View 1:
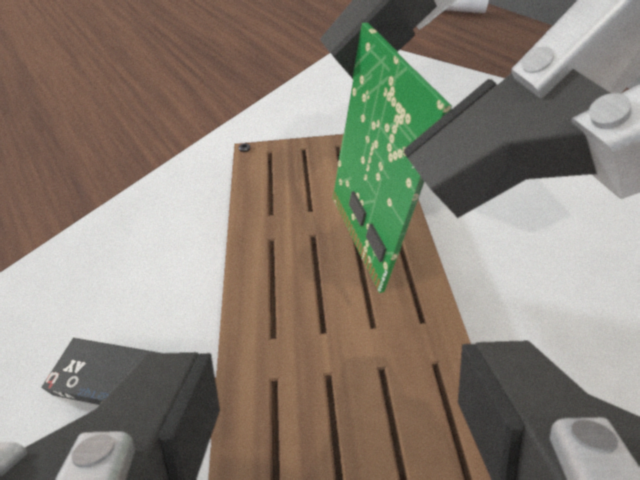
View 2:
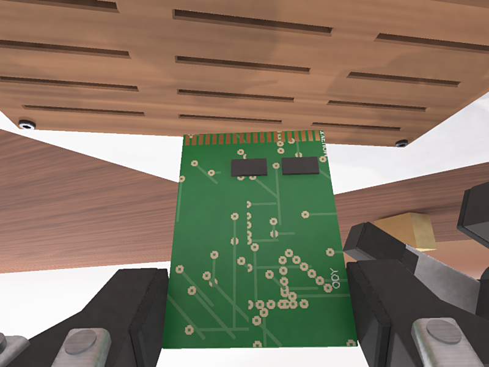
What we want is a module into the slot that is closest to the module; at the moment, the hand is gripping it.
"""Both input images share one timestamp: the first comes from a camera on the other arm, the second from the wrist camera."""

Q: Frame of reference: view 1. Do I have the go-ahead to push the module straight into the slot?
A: Not yet. Tilt the module's tail end 8 degrees left and 4 degrees toward the camera, pivoting on its leading end. Roll it 12 degrees clockwise, as seen from its tail end. Shift the module 0.31 cm right and 0.26 cm away from the camera. Then slide it straight in.
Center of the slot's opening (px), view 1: [363, 275]
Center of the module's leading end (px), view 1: [355, 240]
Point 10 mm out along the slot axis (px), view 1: [364, 257]
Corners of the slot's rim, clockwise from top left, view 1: [352, 232], [357, 231], [376, 327], [370, 328]
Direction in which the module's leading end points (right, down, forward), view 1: [-0.11, 0.70, 0.71]
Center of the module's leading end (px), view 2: [252, 133]
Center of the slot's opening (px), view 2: [246, 65]
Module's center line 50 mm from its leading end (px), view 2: [258, 315]
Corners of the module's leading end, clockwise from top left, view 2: [184, 134], [322, 129], [321, 132], [185, 137]
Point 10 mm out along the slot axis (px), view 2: [247, 93]
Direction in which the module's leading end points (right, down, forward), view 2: [-0.01, -0.88, 0.47]
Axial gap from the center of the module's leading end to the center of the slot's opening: 2.14 cm
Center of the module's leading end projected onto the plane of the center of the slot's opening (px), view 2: [250, 73]
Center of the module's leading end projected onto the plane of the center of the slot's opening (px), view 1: [354, 280]
